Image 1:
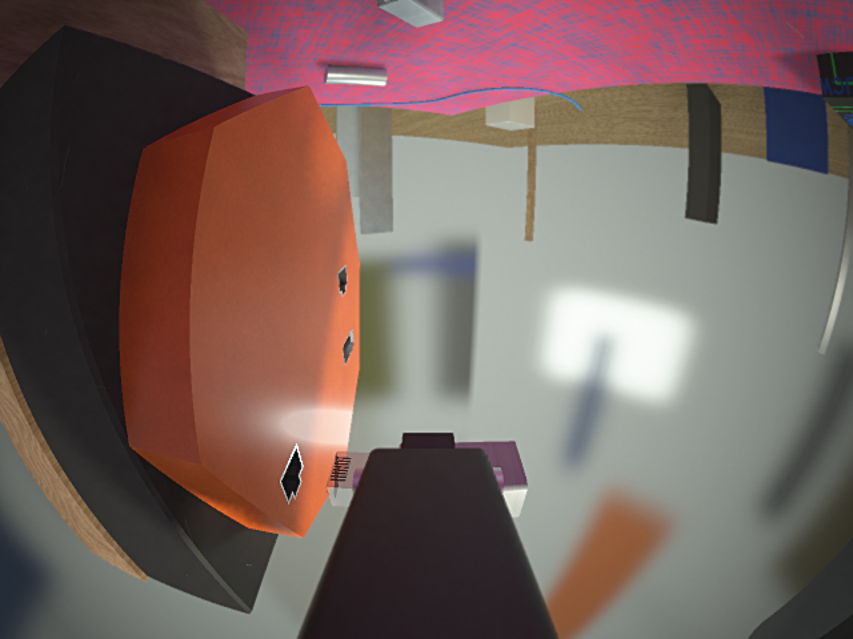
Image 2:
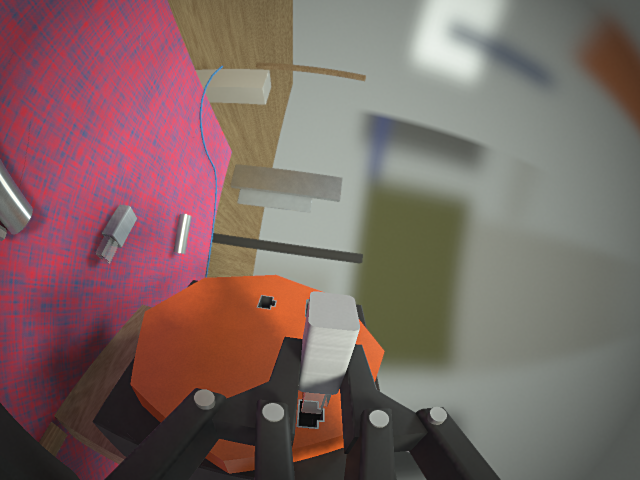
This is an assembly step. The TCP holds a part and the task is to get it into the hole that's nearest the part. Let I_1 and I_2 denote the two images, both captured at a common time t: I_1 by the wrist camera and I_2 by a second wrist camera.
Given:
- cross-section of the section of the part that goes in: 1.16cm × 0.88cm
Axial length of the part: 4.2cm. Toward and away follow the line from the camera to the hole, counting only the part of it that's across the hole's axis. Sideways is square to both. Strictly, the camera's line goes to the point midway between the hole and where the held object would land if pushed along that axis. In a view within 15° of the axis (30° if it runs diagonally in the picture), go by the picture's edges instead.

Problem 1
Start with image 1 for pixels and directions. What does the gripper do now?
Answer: It's lined up and straight, so slide it straight in.
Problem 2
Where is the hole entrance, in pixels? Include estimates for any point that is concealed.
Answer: [292, 473]
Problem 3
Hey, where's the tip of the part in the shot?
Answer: [333, 477]
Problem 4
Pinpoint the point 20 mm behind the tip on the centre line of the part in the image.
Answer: [421, 481]
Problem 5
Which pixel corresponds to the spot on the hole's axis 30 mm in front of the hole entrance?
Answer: [420, 481]
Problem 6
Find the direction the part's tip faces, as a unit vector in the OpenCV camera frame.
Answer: [-1.00, 0.00, 0.00]
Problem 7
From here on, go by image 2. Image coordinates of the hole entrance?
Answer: [308, 413]
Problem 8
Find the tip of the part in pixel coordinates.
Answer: [311, 400]
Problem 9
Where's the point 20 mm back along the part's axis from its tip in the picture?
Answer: [320, 365]
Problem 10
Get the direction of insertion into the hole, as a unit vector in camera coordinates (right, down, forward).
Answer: [-0.15, 0.92, 0.36]
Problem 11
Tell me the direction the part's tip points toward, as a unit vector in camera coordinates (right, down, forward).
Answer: [-0.15, 0.92, 0.36]
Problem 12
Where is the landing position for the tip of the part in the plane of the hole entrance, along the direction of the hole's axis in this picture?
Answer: [308, 413]
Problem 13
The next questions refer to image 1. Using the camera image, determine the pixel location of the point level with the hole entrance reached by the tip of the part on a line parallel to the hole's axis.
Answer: [292, 473]
